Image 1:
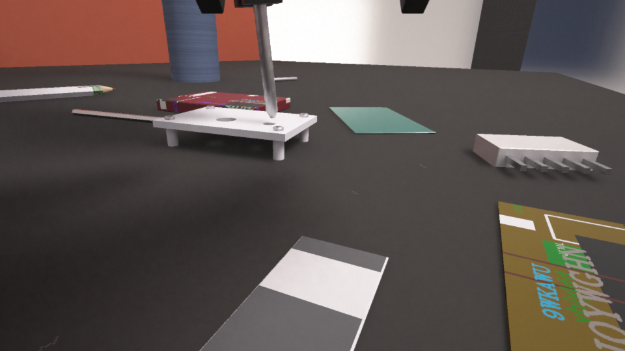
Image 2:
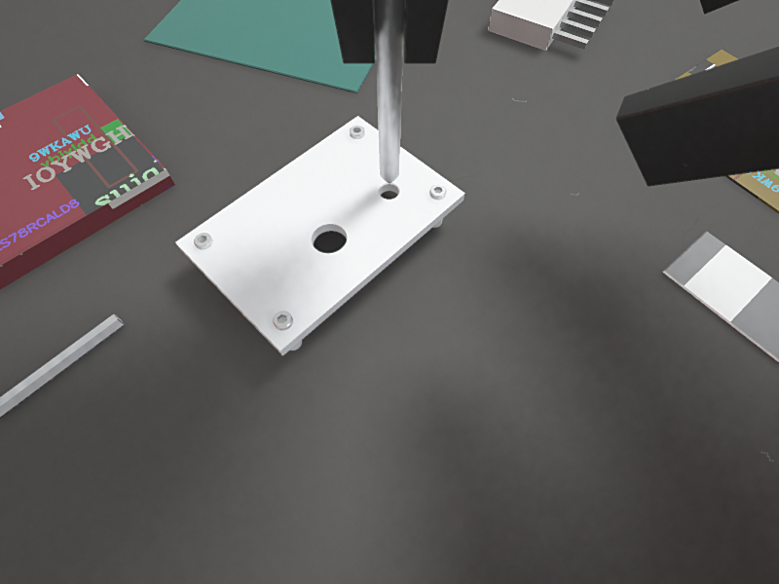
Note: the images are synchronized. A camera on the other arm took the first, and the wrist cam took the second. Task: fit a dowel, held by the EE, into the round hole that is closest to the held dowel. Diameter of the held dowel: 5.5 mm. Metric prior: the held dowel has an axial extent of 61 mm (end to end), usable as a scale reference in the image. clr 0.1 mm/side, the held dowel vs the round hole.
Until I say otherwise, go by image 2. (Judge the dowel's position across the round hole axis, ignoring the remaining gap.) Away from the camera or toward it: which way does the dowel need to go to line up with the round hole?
toward

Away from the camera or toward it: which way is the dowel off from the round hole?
away

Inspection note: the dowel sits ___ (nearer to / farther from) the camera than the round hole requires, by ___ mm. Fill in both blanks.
Farther from, 1.8 mm

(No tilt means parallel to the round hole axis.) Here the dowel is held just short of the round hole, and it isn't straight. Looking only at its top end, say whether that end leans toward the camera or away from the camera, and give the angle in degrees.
Toward the camera, 6°

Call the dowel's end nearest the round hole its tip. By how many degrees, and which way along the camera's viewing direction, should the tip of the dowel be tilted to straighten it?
6° toward the camera
